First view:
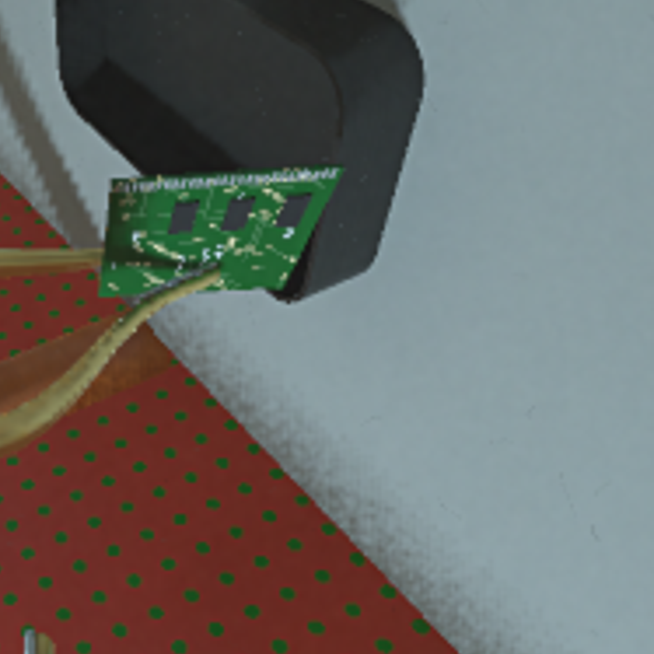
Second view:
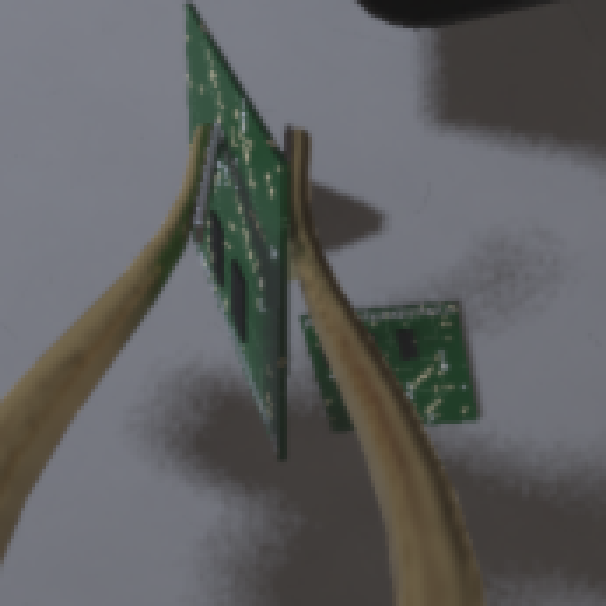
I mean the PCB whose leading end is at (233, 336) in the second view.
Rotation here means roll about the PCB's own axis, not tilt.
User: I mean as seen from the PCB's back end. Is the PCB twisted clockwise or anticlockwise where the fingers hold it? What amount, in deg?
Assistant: anticlockwise, 25°

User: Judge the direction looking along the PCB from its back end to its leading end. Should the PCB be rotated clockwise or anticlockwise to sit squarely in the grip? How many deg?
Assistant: clockwise, 25°

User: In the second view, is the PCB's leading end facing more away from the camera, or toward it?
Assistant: away

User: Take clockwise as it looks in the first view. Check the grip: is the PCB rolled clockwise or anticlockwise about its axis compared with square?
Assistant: clockwise
